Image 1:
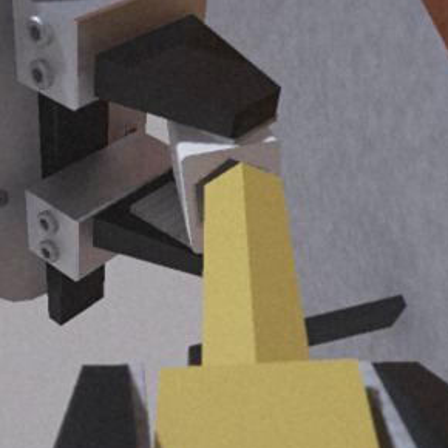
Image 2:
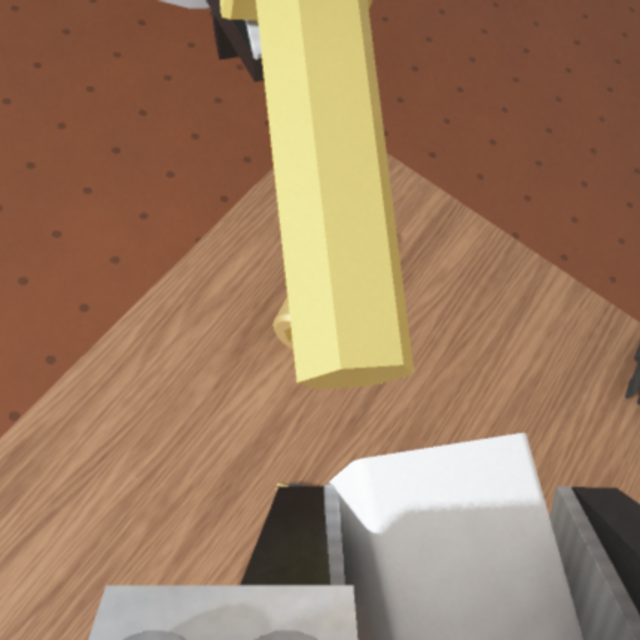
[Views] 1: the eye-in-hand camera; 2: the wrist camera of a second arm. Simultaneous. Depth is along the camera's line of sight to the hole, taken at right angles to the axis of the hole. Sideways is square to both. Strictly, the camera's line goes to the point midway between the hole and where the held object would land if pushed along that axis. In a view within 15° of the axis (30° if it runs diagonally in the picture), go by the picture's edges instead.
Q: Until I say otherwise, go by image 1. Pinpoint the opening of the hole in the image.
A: [234, 199]
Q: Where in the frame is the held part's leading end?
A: [243, 201]
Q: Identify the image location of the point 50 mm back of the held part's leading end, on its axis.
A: [258, 415]
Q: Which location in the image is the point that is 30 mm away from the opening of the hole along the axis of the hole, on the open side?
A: [266, 281]
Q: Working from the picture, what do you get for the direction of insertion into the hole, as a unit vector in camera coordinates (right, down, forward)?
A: [-0.02, -0.55, 0.84]
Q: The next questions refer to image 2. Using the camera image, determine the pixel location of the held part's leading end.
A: [356, 378]
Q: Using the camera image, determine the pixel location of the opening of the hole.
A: [416, 464]
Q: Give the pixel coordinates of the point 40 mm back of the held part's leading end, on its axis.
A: [319, 58]
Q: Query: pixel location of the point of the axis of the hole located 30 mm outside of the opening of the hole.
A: [360, 230]
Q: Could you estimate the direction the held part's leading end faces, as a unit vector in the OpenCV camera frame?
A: [0.11, 0.99, -0.11]
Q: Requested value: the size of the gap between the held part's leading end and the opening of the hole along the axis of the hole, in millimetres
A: 11.2 mm
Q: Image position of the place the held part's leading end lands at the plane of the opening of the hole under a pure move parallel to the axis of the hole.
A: [378, 471]
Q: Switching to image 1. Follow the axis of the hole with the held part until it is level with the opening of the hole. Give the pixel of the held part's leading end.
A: [233, 175]
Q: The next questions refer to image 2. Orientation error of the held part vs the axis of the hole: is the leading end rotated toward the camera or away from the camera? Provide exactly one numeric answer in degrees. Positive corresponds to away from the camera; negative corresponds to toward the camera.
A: 6
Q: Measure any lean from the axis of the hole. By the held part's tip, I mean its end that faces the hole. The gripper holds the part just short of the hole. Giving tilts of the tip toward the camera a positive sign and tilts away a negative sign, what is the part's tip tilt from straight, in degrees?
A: -6°
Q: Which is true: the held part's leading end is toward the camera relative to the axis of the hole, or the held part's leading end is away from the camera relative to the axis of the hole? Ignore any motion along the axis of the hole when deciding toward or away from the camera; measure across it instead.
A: Toward
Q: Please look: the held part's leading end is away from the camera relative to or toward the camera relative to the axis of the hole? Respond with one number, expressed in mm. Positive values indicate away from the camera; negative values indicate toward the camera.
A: -1.5
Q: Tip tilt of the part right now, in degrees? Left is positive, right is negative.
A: +6°
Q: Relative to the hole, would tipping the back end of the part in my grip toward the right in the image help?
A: No
